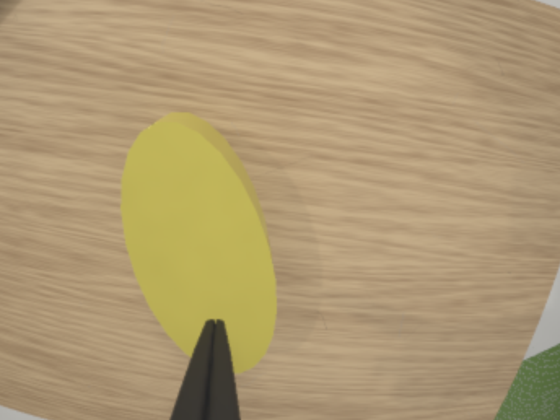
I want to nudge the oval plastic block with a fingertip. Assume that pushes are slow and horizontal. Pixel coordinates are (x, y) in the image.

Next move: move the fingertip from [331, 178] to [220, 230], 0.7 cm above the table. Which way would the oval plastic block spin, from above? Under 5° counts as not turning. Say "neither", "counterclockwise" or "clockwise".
neither

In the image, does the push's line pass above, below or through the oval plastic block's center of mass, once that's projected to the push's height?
Through it

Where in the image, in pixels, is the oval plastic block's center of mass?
[204, 246]

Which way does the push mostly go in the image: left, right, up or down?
left
